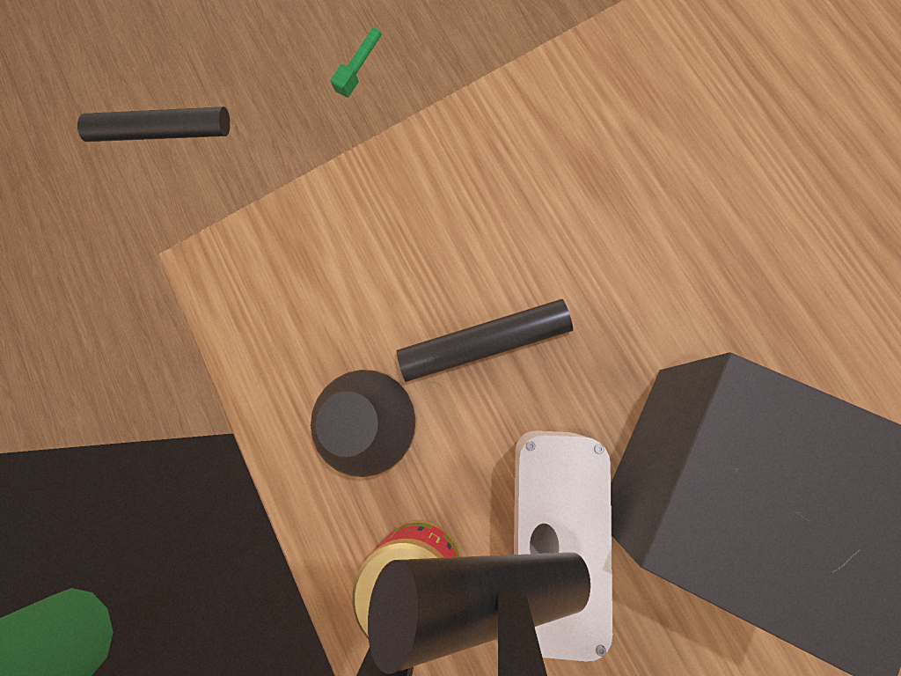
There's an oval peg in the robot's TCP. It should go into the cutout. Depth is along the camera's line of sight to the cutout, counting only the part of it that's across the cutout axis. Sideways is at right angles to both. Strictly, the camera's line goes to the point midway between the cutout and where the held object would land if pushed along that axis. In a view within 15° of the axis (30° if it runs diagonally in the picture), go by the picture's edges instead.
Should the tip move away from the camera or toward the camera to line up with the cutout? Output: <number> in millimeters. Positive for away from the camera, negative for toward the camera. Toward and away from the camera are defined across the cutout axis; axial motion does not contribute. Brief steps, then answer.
Tip at (573, 582), cutout at (544, 546)
Gap along the axis ≈ 44.9 mm
Pushed straight in, it lands at (558, 548)
Its miss has a component of 7.0 px away from the camera
Scale that way ≈ 2.2 px/mm
Offset = 7.0 / 2.2 = 3.2 mm
=> -3.2
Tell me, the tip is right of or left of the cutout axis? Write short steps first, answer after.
Tip at (573, 582), cutout at (544, 546)
Gap along the axis ≈ 44.9 mm
Pushed straight in, it lands at (558, 548)
Its miss has a component of 12.4 px right
Scale that way ≈ 2.05 px/mm
Offset = 12.4 / 2.05 = 6.0 mm
=> right
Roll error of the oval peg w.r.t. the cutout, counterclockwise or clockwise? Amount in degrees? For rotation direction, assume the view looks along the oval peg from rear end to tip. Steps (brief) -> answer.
Across its tip, its midline runs from (573, 612) to (573, 552)
Matched to the cutout, that would run from (572, 612) to (573, 552)
So it's rolled about 1° counterclockwise
=> counterclockwise, 1°
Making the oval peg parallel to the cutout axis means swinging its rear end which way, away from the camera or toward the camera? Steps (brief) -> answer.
Tip at (573, 582)
50 mm back along its center line: (515, 592)
If it were straight, that would be at (600, 644)
The difference has a component of 67.4 px toward the camera
At about 3.67 px/mm, that's 67.4 / 3.67 = 18.4 mm
Its rear end leans asin(18.4 / 50) = 22° that way, so its tip points away from the camera
=> away
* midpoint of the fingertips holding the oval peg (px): (460, 595)
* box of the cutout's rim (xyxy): [529, 523, 559, 570]
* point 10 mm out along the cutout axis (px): (546, 552)
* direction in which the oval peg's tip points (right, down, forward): [0.56, 0.33, 0.76]
